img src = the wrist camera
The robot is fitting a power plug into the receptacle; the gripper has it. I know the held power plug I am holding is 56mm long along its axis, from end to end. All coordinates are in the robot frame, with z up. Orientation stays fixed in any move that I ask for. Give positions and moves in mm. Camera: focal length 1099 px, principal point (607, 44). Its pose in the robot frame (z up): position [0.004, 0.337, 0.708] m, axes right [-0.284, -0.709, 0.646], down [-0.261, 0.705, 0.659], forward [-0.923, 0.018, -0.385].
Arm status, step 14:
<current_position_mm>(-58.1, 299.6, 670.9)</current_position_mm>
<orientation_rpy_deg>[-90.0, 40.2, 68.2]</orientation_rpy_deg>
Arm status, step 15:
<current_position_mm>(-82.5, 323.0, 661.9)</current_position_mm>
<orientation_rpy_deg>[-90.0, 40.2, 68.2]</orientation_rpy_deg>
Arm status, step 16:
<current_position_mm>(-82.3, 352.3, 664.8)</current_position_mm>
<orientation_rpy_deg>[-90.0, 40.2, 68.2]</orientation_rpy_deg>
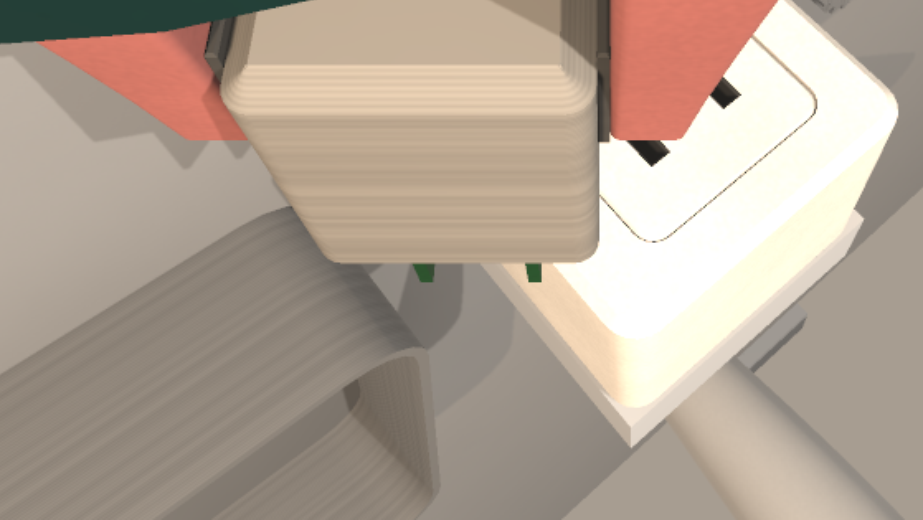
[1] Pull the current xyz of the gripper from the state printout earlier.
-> (-82.3, 352.3, 664.8)

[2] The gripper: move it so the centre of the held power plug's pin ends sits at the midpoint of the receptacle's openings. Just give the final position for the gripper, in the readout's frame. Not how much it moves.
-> (-98.4, 323.7, 663.5)

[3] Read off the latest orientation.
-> [-90.0, 40.2, 68.2]
